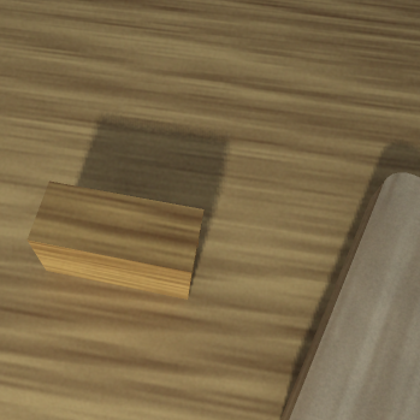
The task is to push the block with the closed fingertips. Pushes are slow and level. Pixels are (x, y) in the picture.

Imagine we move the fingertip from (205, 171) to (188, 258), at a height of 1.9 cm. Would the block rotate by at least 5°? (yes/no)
yes
